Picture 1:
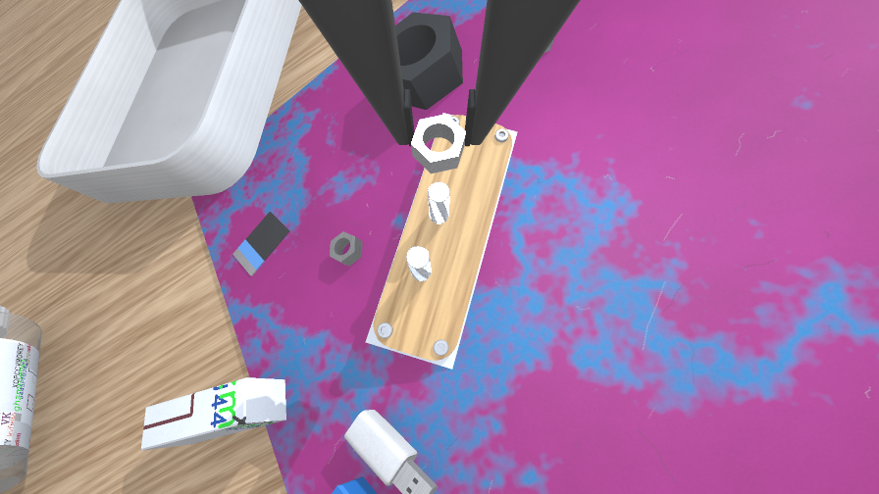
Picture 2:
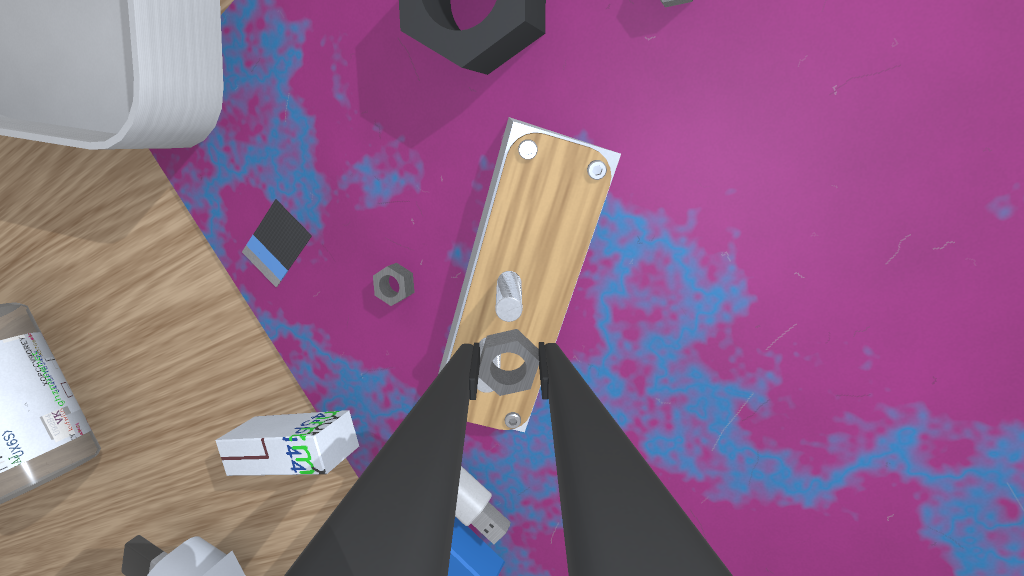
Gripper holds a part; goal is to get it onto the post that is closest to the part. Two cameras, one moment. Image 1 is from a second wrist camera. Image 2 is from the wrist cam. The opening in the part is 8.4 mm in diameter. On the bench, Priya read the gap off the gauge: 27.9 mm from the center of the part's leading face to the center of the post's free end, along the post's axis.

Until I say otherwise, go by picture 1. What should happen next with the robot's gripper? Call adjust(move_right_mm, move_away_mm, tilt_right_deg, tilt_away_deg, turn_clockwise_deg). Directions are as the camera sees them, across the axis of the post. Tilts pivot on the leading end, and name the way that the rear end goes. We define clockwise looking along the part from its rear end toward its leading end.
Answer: adjust(0.0, 0.0, 0, 0, 0)
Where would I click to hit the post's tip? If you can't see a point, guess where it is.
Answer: (438, 191)
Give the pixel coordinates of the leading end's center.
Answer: (438, 150)
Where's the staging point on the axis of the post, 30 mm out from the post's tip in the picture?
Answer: (438, 147)
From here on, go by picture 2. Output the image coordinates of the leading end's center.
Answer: (508, 355)
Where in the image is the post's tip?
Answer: (508, 309)
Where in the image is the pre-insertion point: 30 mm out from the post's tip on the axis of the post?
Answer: (508, 359)
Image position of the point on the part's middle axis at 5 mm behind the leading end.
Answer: (508, 365)
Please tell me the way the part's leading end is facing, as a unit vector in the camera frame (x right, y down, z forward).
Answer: [-0.01, -0.34, 0.94]
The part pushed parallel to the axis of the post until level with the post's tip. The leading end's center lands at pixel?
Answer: (508, 309)
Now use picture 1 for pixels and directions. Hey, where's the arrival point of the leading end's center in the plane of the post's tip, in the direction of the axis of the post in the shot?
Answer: (438, 191)
